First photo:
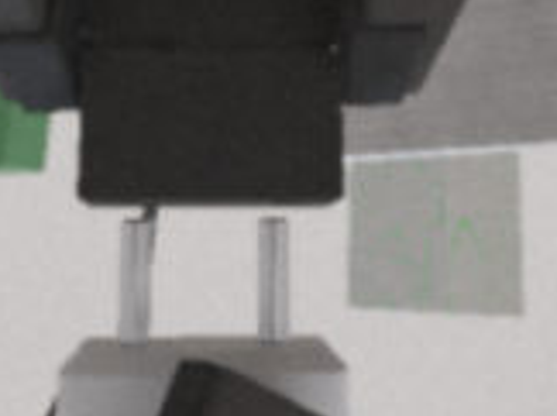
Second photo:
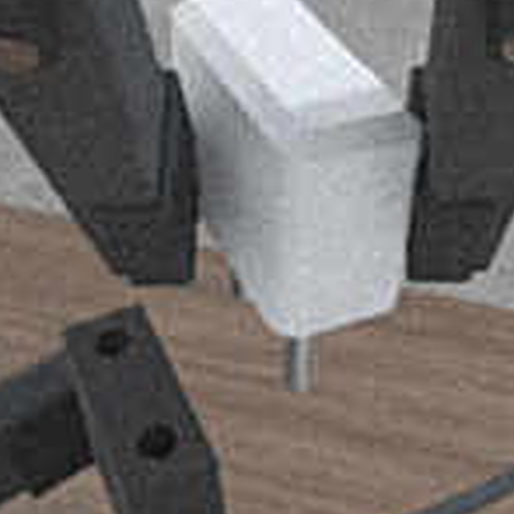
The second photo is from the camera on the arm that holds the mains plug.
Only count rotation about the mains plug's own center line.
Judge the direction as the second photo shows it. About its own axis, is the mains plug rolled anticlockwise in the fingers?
yes
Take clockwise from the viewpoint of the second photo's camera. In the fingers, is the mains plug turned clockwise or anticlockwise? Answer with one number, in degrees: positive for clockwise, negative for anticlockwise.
-27
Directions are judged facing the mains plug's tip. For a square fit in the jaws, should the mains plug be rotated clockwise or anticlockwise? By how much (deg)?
anticlockwise, 27°
